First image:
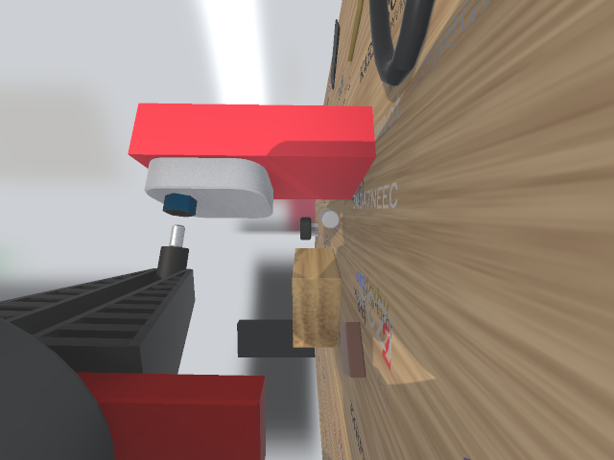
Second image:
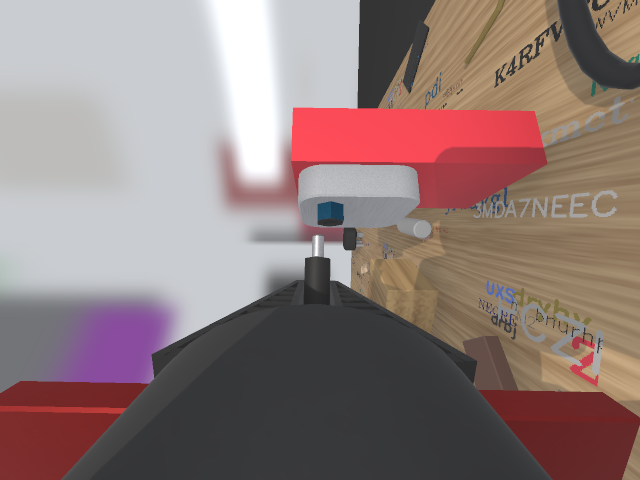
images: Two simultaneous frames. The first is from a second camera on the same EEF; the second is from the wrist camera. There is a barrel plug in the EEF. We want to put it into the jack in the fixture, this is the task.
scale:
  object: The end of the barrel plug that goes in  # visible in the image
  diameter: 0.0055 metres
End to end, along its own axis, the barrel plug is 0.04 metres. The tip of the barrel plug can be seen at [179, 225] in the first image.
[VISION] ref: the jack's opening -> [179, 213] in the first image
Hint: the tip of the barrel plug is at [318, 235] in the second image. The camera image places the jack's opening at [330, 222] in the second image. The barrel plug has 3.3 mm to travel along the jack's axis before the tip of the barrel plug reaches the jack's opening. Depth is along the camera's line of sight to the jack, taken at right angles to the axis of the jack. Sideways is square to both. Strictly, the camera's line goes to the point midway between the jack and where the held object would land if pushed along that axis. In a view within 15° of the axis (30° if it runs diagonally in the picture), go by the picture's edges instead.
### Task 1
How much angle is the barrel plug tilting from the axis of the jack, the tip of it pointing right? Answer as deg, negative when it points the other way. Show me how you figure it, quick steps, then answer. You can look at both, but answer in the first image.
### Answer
Tip at [179, 225]
20 mm back along its center line: [172, 267]
If it were straight, that would be at [173, 267]
The difference has a component of 0.8 px left
At about 2.52 px/mm, that's 0.8 / 2.52 = 0.3 mm
Its back end leans asin(0.3 / 20) = 1° that way, so its tip points right
=> 1

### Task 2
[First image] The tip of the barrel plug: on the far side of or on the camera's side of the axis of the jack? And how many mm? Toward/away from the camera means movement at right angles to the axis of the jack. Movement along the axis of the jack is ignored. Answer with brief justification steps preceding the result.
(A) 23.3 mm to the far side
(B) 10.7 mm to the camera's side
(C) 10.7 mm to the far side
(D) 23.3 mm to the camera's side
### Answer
The first image: tip at [179, 225], jack at [179, 213]
The second image: tip at [318, 235], jack at [330, 222]
Let g be the gap along the axis, d the offset away from the first image's camera, and s the offset to the right in the first image
s ≈ 0.6 mm
In the first image it looks 5.9 mm out along the axis: 0.97 g + 0.25 d = 5.9
In the second image it looks -5.5 mm across the axis (right is positive): -0.56 d + 0.83 s = -5.5
Solving: g = 3.3 mm, d = 10.7 mm
=> C
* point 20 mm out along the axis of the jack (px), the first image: [173, 258]
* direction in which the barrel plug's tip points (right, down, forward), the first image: [0.02, -0.97, 0.22]
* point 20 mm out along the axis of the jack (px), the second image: [330, 269]
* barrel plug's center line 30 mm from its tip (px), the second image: [316, 302]
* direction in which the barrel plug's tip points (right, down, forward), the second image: [0.02, -0.97, 0.22]
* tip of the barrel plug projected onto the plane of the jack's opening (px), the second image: [318, 228]
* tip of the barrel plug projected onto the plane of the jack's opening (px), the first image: [180, 218]

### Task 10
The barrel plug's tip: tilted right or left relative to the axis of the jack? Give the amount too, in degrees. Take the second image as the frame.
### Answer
right, 1°
